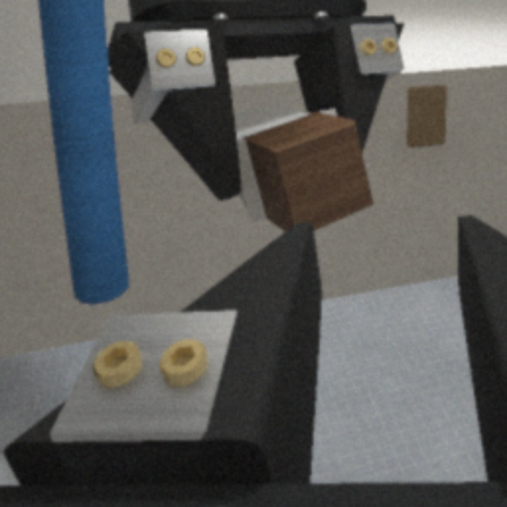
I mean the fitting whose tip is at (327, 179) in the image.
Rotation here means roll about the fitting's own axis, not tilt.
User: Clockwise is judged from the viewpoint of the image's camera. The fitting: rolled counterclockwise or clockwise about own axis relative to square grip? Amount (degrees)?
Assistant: Counterclockwise, 12°
